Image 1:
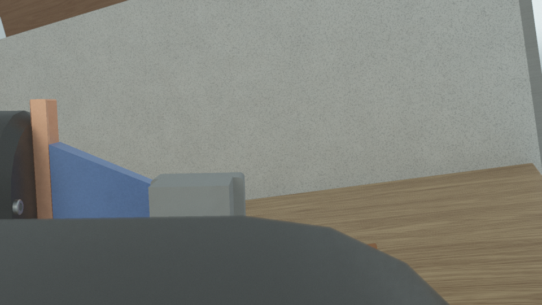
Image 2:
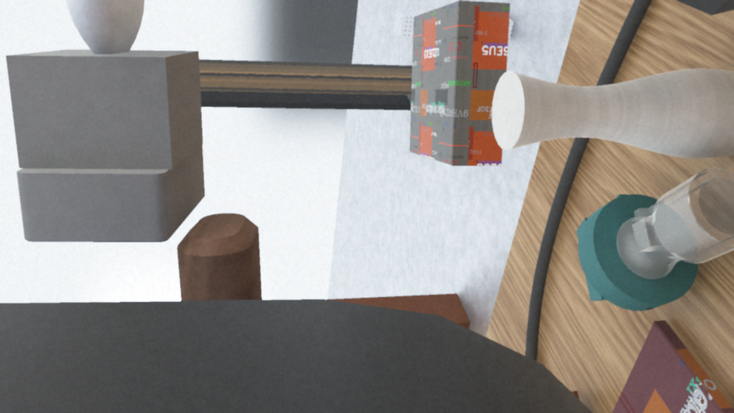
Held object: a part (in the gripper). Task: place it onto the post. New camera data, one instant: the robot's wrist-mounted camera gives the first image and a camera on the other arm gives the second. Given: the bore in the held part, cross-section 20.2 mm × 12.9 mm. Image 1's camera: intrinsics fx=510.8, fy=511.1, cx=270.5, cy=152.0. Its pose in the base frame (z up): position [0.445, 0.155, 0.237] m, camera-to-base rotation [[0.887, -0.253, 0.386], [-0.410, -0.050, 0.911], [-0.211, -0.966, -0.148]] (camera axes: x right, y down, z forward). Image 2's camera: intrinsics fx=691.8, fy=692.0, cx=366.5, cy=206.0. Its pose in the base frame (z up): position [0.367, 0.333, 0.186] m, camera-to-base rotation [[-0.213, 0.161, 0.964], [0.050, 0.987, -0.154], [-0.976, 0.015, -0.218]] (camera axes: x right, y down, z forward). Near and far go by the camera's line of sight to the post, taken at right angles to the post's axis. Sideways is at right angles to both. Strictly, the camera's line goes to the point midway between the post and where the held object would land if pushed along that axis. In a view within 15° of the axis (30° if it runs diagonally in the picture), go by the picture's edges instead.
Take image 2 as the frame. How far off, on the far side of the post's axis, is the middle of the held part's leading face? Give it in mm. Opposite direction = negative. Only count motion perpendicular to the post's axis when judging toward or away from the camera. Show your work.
Image 2: leading end at [125, 216], post at [218, 225]
Image 1: leading end at [202, 204], post at [190, 252]
Let g be the gap along the axis, d the offset away from image 2's camera, and s the offset to the right in image 2
s ≈ -14.4 mm
In image 2 it looks 2.5 mm out along the axis: 0.96 g + 0.27 d + 0.02 s = 2.5
In image 1 it looks -3.4 mm across the axis (right is positive): 0.74 d + 0.68 s = -3.4
Solving: g = 0.5 mm, d = 8.6 mm
=> 8.6

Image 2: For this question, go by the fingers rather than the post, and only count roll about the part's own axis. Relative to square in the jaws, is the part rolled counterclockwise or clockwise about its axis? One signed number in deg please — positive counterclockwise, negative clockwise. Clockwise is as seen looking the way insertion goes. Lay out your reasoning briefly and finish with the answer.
Across its leading end, its midline runs from [60, 215] to [189, 216]
Square in the fingers, that would run from [60, 215] to [189, 216]
So it's rolled about 0°
=> 0

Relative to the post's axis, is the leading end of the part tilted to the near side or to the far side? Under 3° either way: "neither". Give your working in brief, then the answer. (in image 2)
If it were straight, the part would be seen about 75° from end-on
It's seen about 75° from end-on
Its rear end leans 75 - 75 = 0°
=> neither

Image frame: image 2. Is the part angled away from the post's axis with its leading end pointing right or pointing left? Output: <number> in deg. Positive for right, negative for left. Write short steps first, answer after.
Leading end at [125, 216]
30 mm back along its center line: [109, 27]
If it were straight, that would be at [106, 27]
The difference has a component of 3.6 px right
At about 6.94 px/mm, that's 3.6 / 6.94 = 0.5 mm
Its rear end leans asin(0.5 / 30) = 1° that way, so its leading end points left
=> -1
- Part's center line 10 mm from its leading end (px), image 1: [198, 211]
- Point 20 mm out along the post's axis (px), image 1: [180, 273]
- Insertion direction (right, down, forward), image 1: [-0.01, -0.10, 0.99]
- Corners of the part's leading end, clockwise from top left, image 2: [20, 242], [91, 194], [206, 195], [167, 243]
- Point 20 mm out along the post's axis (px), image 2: [210, 97]
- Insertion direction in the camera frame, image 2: [0.01, 0.97, 0.25]
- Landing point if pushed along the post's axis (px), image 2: [125, 218]
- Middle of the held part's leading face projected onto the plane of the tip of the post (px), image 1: [202, 204]
